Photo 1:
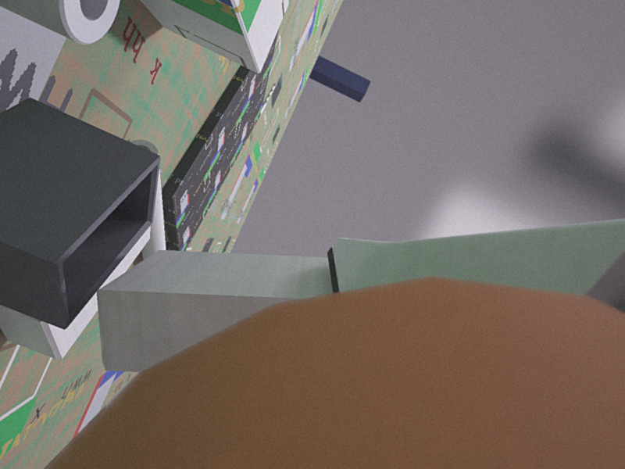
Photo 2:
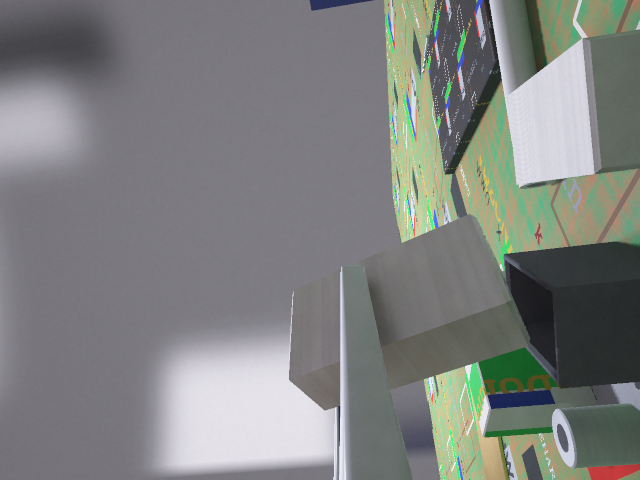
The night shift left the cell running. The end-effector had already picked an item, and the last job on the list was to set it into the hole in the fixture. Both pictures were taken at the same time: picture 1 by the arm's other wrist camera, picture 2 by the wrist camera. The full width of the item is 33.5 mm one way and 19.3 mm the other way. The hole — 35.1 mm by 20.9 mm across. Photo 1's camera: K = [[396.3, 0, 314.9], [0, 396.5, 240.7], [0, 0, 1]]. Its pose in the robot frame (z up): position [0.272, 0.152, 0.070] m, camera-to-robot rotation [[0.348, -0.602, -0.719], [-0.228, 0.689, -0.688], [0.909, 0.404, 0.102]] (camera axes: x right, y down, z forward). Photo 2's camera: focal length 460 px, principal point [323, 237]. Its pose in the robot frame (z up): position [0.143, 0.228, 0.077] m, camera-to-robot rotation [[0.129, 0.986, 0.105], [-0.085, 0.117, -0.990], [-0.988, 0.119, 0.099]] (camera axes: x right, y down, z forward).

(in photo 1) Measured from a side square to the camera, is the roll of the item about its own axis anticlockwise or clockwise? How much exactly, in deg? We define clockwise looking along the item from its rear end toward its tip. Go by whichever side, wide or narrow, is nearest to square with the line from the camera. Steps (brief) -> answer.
Across its tip, its midline runs from [129, 270] to [133, 331]
Square to the camera, that would run from [135, 269] to [127, 335]
So it's rolled about 23° anticlockwise
Final answer: 23° anticlockwise

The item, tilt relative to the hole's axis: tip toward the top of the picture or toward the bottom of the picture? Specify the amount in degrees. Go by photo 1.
19° down

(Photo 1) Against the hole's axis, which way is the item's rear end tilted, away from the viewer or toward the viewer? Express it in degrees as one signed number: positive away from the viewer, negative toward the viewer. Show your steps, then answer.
If it were straight, the item would be seen about 77° from end-on
It's seen about 66° from end-on
Its rear end leans 77 - 66 = 11° toward the viewer, so its tip points away from the viewer
Final answer: -11

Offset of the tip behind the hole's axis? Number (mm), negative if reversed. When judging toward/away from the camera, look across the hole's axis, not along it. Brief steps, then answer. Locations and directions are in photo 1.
Photo 1: tip at [131, 301], hole at [116, 238]
Photo 2: tip at [501, 274], hole at [527, 312]
Let g be the gap along the axis, d the offset away from photo 1's camera, and s the offset downward in photo 1
s ≈ 13.0 mm
In photo 1 it looks 10.1 mm out along the axis: 0.95 g + 0.32 d - 0.02 s = 10.1
In photo 2 it looks -10.6 mm across the axis (down is positive): -0.98 d - 0.2 s = -10.6
Solving: g = 8.2 mm, d = 8.2 mm
Final answer: 8.2

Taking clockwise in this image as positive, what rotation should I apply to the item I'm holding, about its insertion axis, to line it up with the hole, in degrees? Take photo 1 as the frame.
-31°

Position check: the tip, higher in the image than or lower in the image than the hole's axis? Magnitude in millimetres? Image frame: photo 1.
13.0 mm lower
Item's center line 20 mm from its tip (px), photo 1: [208, 305]
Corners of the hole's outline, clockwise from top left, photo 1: [155, 168], [150, 222], [72, 316], [66, 262]
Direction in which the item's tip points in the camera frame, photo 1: [-1.00, -0.05, -0.01]
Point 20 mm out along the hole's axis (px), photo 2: [456, 319]
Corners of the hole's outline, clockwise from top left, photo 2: [505, 263], [550, 294], [555, 374], [510, 325]
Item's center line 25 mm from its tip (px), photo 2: [415, 306]
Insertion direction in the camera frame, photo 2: [0.99, -0.12, -0.10]
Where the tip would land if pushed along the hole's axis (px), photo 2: [533, 270]
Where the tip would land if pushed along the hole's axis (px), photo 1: [100, 289]

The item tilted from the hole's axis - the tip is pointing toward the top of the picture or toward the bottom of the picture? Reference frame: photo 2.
Up
